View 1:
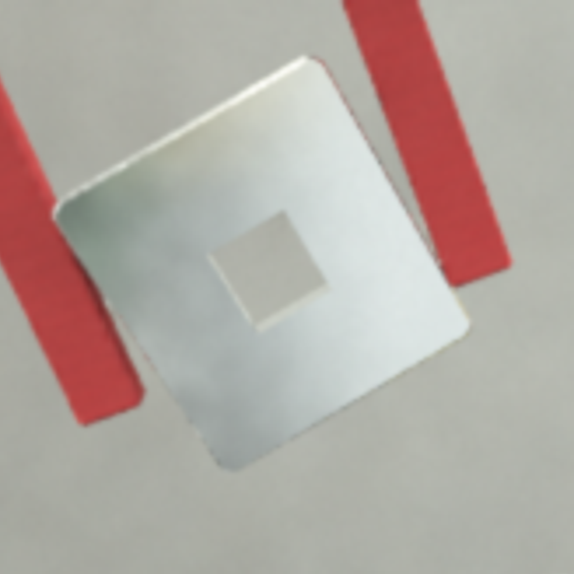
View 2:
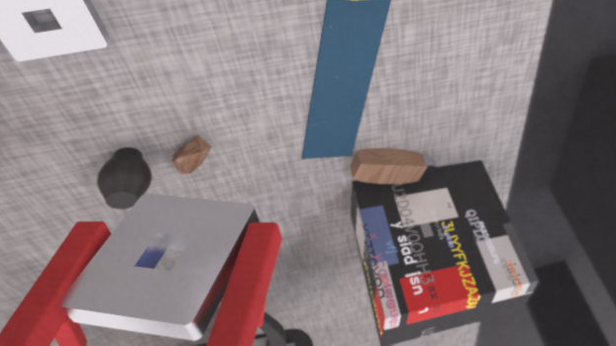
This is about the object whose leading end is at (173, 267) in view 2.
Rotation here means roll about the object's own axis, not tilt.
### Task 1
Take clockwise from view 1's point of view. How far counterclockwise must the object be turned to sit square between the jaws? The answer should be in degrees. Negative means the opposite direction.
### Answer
-9
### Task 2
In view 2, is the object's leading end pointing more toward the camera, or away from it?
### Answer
away
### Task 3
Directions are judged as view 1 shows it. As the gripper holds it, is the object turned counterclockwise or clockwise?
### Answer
counterclockwise
